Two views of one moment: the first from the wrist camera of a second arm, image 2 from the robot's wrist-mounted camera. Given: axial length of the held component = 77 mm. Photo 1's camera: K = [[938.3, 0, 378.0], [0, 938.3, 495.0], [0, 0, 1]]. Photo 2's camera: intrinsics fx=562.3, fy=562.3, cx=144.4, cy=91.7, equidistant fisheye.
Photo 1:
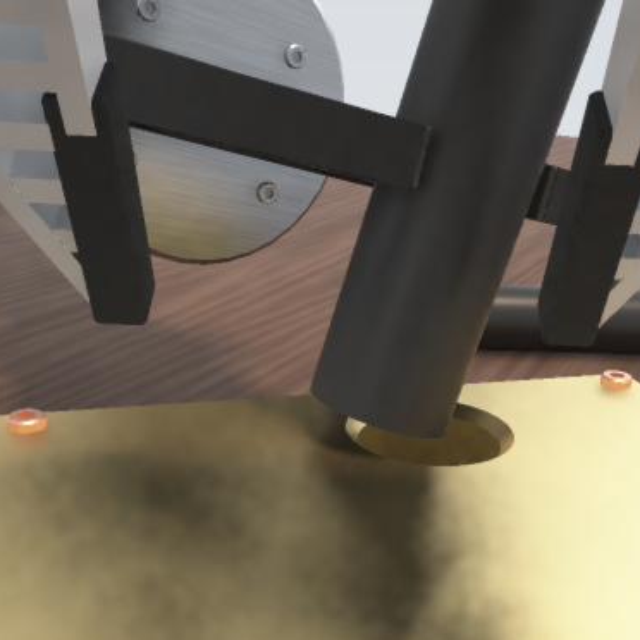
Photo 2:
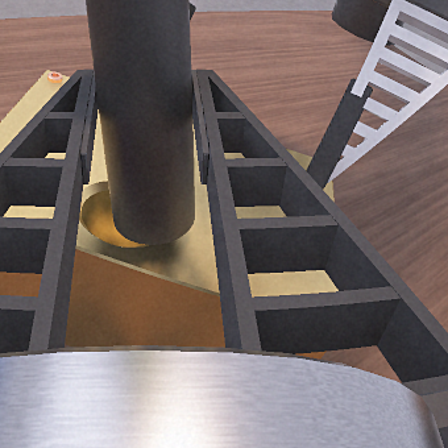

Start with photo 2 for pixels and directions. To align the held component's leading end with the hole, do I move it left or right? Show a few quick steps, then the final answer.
Tip at (154, 216), hole at (123, 212)
Gap along the axis ≈ 3.5 mm
Pushed straight in, it lands at (151, 225)
Its miss has a component of 30.7 px right
Scale that way ≈ 3.6 px/mm
Offset = 30.7 / 3.6 = 8.5 mm
So: Left
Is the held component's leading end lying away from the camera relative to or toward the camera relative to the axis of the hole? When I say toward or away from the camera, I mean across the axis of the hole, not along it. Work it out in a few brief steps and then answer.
Photo 2: tip at (154, 216), hole at (123, 212)
Photo 1: tip at (377, 410), hole at (430, 429)
Let g be the gap along the axis, d the offset away from photo 2's camera, and s the offset to the right in photo 2
s ≈ 8.5 mm
In photo 2 it looks 1.3 mm out along the axis: 0.75 g + 0.66 d - 0.02 s = 1.3
In photo 1 it looks 2.3 mm out along the axis: 0.92 g - 0.35 d - 0.17 s = 2.3
Solving: g = 3.4 mm, d = -1.7 mm
So: Toward
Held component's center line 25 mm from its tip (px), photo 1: (431, 254)
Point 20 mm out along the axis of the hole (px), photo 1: (441, 307)
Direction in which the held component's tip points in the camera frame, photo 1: [-0.32, 0.90, 0.31]
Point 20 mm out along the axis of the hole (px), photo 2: (139, 156)
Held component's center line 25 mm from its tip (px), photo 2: (148, 140)
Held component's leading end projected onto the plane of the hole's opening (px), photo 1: (376, 430)
